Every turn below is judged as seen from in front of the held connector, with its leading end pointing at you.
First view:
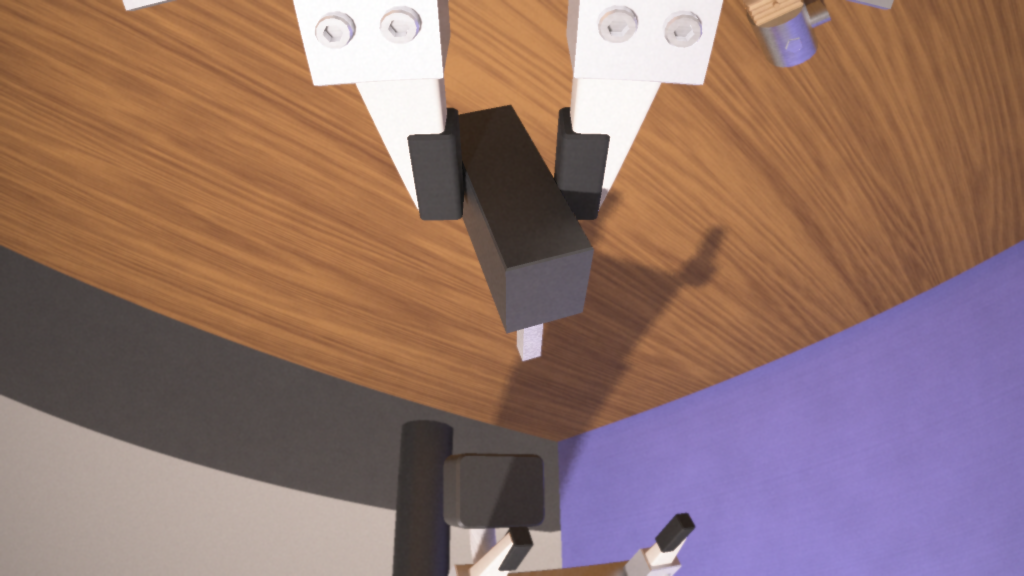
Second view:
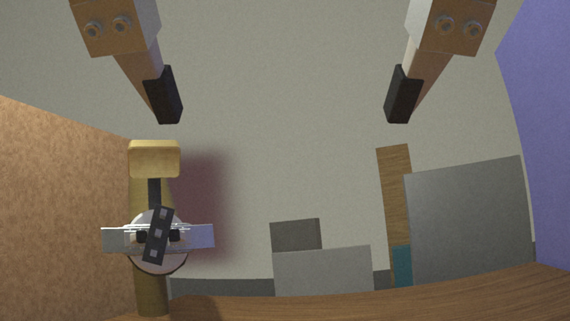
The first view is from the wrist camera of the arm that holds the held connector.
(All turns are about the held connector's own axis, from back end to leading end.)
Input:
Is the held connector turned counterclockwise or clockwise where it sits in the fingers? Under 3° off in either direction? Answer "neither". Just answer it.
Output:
clockwise
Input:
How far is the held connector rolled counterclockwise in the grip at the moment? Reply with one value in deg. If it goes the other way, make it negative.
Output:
-18
